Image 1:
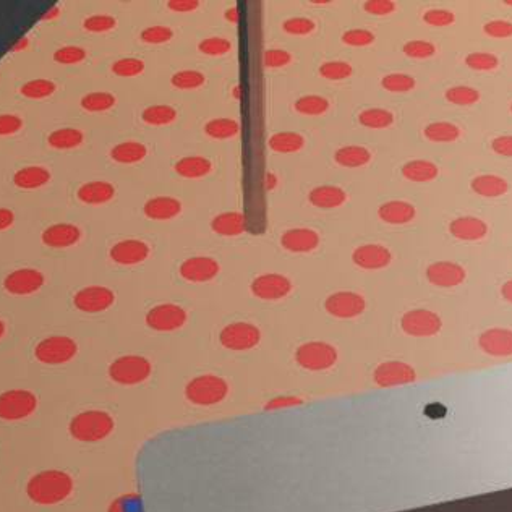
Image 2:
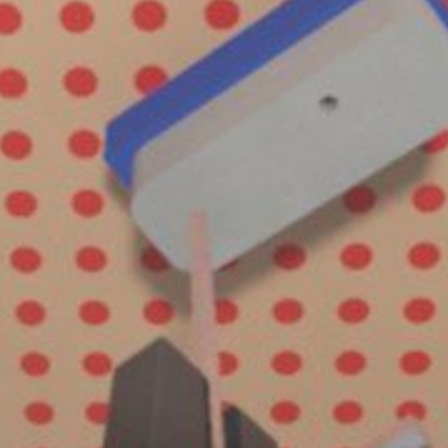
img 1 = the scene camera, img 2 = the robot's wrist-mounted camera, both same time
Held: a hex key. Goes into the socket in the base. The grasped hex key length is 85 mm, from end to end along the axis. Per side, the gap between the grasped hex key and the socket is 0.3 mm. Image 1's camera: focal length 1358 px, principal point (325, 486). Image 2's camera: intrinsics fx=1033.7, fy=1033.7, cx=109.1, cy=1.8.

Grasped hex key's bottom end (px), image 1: (255, 229)
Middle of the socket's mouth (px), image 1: (435, 410)
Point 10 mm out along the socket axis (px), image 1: (438, 368)
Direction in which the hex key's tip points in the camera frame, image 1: [-0.01, 0.73, 0.68]
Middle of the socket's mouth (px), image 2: (328, 104)
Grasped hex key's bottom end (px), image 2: (199, 218)
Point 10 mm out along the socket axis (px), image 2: (336, 126)
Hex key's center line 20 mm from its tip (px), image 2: (201, 273)
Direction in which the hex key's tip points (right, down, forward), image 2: [0.06, -0.28, 0.96]
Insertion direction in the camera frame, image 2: [0.04, -0.37, 0.93]
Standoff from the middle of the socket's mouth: 35.2 mm
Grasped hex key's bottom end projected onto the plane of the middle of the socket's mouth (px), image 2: (193, 128)
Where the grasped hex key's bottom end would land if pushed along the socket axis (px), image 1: (265, 389)
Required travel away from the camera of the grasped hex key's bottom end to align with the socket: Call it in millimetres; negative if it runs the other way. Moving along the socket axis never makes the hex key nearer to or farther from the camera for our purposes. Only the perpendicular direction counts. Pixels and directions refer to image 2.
0.0
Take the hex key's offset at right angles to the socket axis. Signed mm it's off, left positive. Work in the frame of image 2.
30.3 mm
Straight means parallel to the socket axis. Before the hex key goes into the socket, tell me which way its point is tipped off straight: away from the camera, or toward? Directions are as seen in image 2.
Away
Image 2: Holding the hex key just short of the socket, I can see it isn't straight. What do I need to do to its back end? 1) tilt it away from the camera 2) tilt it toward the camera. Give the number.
1
